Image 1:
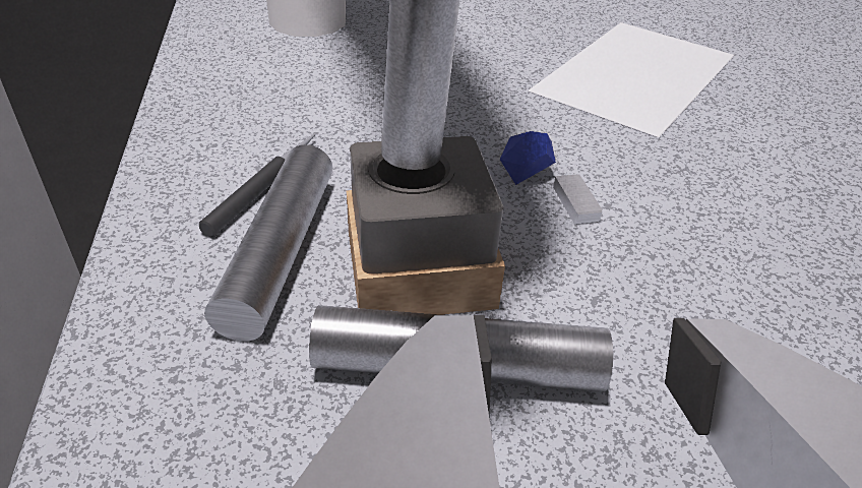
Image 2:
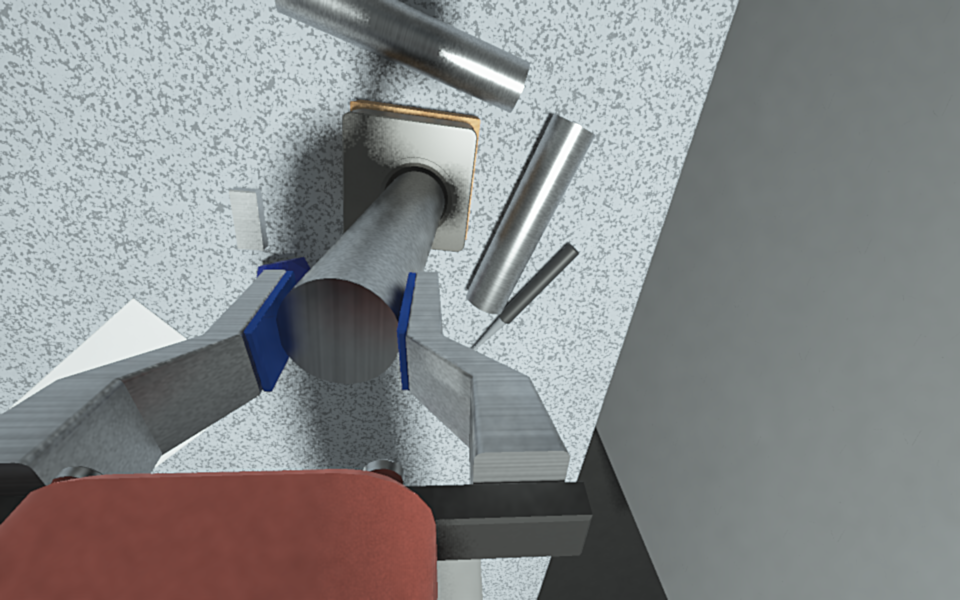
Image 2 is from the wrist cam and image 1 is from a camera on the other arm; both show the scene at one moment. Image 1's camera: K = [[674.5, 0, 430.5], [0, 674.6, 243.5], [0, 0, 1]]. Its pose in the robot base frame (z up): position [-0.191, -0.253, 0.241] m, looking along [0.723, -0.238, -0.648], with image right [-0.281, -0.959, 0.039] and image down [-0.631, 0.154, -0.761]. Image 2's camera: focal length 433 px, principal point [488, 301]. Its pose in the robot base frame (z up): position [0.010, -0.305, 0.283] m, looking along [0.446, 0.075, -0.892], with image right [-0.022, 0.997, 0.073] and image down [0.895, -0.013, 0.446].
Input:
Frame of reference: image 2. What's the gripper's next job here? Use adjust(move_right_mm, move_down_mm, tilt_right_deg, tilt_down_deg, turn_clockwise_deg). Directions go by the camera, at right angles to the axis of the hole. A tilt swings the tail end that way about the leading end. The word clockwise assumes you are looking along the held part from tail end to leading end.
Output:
adjust(-0.9, 1.6, 3, 0, 0)
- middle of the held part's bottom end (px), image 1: [411, 153]
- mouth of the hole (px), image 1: [411, 166]
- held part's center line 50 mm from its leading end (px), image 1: [420, 48]
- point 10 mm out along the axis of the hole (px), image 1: [412, 148]
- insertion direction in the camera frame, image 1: [-0.04, 0.76, 0.65]
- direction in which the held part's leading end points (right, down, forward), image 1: [-0.10, 0.77, 0.63]
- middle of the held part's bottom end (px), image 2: [416, 200]
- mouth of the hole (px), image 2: [415, 199]
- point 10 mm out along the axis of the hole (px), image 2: [414, 204]
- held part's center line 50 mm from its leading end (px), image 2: [398, 231]
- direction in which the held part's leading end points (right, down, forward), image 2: [-0.01, -0.45, 0.90]
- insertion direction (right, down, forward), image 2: [-0.07, -0.45, 0.89]
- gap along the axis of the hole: 9 mm
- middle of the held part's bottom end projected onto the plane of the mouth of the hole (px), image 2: [417, 196]
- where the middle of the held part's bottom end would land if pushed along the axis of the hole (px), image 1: [410, 168]
